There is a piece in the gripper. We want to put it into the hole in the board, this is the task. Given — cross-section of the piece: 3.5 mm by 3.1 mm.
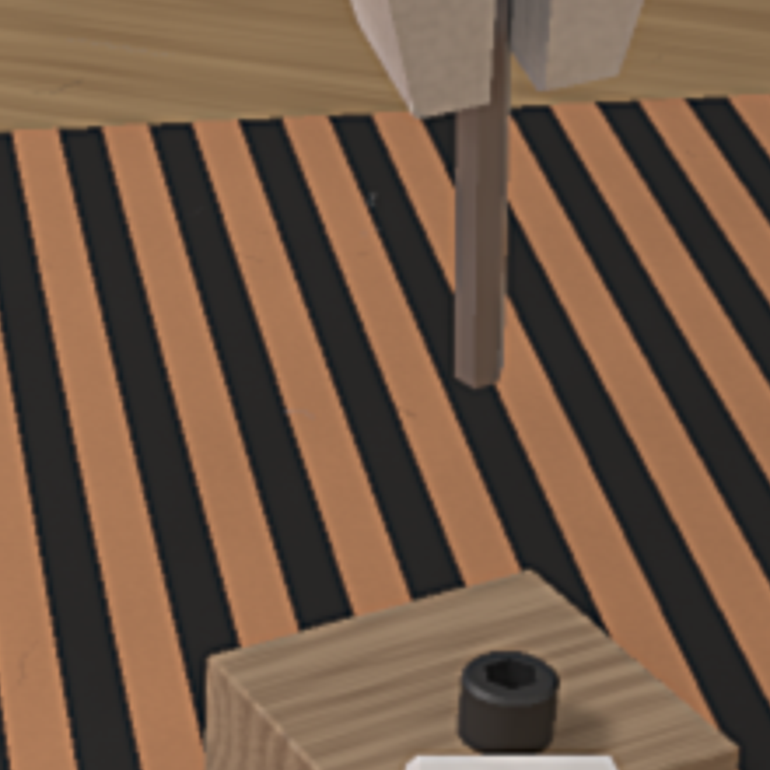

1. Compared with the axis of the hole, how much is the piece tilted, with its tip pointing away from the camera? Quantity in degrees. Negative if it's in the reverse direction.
18
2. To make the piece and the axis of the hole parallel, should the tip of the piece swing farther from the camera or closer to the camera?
Closer
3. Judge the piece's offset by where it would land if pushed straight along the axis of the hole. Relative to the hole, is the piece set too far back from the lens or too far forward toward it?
Too far forward toward the lens, 2.9 mm.
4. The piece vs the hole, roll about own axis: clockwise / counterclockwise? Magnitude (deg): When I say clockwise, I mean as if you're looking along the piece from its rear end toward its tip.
Hard to tell from this view: probably between 31 degrees clockwise and 1 degree counterclockwise. A closer look or another angle would help.
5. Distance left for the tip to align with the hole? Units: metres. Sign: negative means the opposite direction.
-0.0042
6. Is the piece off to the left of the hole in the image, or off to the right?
It's off to the left.
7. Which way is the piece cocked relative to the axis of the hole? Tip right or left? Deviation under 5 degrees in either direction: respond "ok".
ok
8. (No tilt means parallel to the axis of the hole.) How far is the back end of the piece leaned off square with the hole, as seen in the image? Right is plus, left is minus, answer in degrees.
-3°
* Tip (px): x=479, y=372
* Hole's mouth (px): x=510, y=674
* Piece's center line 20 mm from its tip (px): x=482, y=148
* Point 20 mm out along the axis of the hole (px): x=534, y=438
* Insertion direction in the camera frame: [0.02, 0.81, 0.58]
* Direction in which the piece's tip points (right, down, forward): [0.12, 0.61, 0.79]
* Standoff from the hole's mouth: 0.0264 m
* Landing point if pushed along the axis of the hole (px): x=451, y=690
